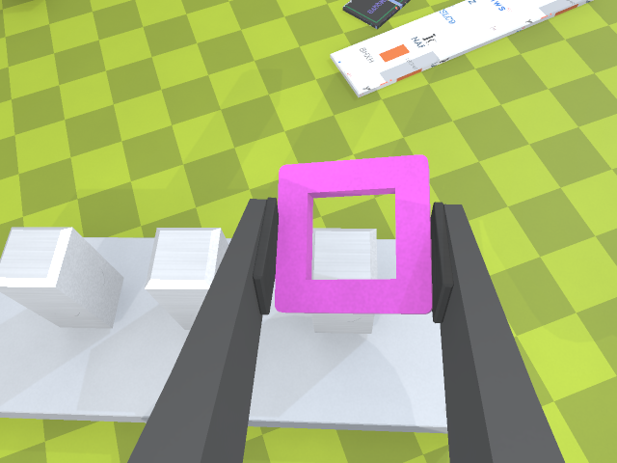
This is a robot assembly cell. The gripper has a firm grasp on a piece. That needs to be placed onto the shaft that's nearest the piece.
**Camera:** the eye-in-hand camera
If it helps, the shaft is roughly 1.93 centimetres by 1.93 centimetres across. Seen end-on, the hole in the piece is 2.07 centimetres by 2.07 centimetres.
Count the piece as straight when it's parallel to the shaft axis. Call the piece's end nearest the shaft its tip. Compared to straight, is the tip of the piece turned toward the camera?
No

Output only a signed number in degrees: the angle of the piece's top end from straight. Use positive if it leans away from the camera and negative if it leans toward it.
-16

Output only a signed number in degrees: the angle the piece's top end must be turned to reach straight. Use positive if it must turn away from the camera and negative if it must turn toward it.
16

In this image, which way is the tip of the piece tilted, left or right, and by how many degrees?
Right, 12 degrees

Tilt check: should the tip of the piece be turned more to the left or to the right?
left

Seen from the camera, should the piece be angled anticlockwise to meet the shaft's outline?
Yes

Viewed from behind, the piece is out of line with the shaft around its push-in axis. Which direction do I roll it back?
Counterclockwise

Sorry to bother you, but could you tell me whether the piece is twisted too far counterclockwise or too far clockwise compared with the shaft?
Clockwise

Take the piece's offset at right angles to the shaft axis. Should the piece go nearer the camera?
No

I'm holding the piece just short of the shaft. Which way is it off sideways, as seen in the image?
Right.

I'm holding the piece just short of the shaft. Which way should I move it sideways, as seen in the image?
Left.

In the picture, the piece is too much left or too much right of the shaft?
Too much right
